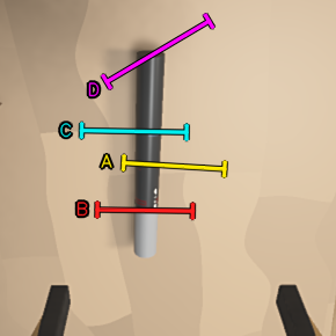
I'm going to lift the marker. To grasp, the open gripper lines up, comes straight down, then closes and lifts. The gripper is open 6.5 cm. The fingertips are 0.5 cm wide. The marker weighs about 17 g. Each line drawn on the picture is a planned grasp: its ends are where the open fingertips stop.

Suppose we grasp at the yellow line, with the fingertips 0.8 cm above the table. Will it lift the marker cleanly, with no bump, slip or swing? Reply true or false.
true
